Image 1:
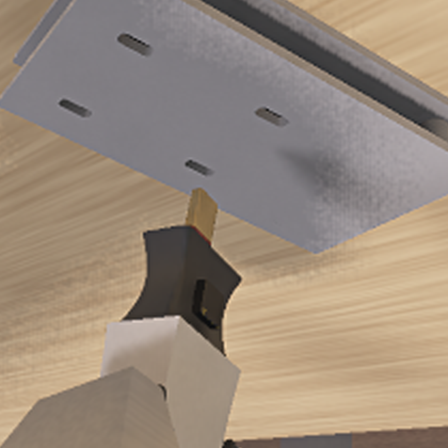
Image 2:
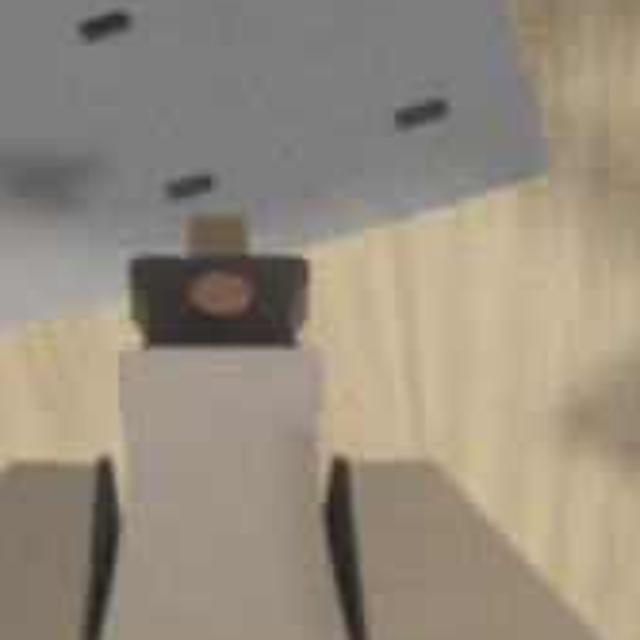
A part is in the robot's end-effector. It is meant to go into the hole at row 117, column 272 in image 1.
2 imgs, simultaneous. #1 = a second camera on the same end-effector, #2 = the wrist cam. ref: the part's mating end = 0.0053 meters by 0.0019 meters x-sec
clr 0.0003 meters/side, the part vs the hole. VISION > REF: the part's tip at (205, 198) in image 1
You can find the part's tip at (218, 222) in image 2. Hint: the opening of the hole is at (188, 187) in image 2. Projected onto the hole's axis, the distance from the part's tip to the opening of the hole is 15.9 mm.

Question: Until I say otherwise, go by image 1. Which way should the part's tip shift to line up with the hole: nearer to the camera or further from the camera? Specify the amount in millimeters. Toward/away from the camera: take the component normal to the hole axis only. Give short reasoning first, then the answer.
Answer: Image 1: leading end at (205, 198), hole at (272, 117)
Image 2: leading end at (218, 222), hole at (188, 187)
Let g be the gap along the axis, d the offset away from image 1's camera, and s the offset to the right in image 1
s ≈ -8.8 mm
In image 1 it looks 12.7 mm out along the axis: 0.79 g + 0.61 d + 0.03 s = 12.7
In image 2 it looks 3.2 mm across the axis (right is positive): -0.9 d - 0.43 s = 3.2
Solving: g = 15.9 mm, d = 0.6 mm
So: Nearer, 0.6 mm
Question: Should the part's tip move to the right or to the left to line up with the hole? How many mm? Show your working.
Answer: Leading end at (205, 198), hole at (272, 117)
Gap along the axis ≈ 15.9 mm
Pushed straight in, it lands at (216, 113)
Its miss has a component of 55.4 px to the left
Scale that way ≈ 6.27 px/mm
Offset = 55.4 / 6.27 = 8.8 mm
So: Right, 8.8 mm
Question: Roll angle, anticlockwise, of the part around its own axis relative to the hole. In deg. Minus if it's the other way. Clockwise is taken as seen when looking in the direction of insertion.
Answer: -23
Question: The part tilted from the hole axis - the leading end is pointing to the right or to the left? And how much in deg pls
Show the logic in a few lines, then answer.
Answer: Leading end at (205, 198)
20 mm back along its center line: (179, 323)
If it were straight, that would be at (187, 328)
The difference has a component of 8.1 px to the left
At about 7.64 px/mm, that's 8.1 / 7.64 = 1.1 mm
Its back end leans asin(1.1 / 20) = 3° that way, so its leading end points to the right
So: Right, 3°
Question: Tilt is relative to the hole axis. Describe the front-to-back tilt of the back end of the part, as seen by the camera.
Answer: Leaning toward the camera
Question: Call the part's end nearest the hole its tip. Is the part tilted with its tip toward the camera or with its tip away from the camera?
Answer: It's tilted 3° with its tip away from the camera.
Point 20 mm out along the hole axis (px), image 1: (263, 228)
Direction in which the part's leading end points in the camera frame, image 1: [0.22, -0.74, 0.64]
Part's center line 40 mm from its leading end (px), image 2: (222, 570)
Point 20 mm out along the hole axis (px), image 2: (168, 312)
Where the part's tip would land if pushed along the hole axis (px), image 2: (229, 128)
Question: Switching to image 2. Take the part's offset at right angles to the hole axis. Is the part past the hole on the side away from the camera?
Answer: No
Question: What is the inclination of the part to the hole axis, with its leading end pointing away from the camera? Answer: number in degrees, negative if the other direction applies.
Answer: +1
